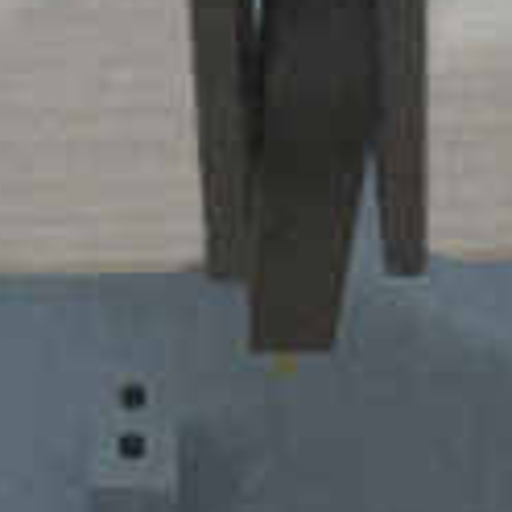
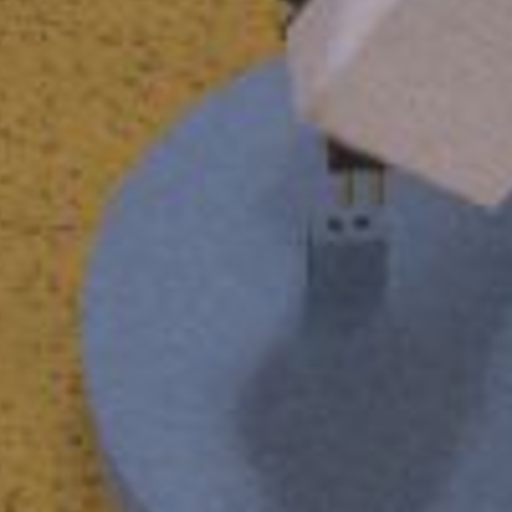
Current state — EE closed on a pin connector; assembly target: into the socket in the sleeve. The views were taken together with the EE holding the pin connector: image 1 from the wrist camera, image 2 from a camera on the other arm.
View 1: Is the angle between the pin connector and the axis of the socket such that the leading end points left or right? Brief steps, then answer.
Leading end at (283, 342)
30 mm back along its center line: (313, 68)
If it were straight, that would be at (334, 71)
The difference has a component of 20.5 px left
At about 23.25 px/mm, that's 20.5 / 23.25 = 0.9 mm
Its top leans asin(0.9 / 30) = 2° that way, so its leading end points right
=> right

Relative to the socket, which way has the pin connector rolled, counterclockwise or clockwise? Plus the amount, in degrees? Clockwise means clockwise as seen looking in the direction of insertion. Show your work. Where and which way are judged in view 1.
Across its leading end, its midline runs from (272, 342) to (294, 342)
Matched to the socket, that would run from (272, 342) to (294, 342)
So it's rolled about 0°
=> 0°

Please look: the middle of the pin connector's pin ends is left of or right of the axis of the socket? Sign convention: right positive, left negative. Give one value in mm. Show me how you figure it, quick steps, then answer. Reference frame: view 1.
Leading end at (283, 342), socket at (133, 420)
Gap along the axis ≈ 13.6 mm
Pushed straight in, it lands at (268, 420)
Its miss has a component of 134.8 px right
Scale that way ≈ 15.27 px/mm
Offset = 134.8 / 15.27 = 8.8 mm
=> 8.8

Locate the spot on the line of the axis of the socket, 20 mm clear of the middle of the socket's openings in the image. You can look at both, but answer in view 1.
(130, 296)

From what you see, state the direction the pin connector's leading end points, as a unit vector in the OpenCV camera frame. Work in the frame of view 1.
[-0.04, 0.57, 0.82]

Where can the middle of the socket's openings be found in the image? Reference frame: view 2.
(348, 223)

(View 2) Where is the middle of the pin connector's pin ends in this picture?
(361, 205)

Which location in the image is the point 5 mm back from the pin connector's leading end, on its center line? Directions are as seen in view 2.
(362, 175)

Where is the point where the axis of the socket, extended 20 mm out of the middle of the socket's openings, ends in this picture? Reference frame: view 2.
(353, 109)

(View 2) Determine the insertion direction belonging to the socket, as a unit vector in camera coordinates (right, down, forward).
[0.05, 0.65, 0.76]

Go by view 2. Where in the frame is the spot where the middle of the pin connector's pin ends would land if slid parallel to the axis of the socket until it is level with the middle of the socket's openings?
(357, 279)

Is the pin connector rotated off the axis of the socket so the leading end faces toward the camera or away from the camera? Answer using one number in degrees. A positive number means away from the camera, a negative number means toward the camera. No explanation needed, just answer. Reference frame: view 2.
-2
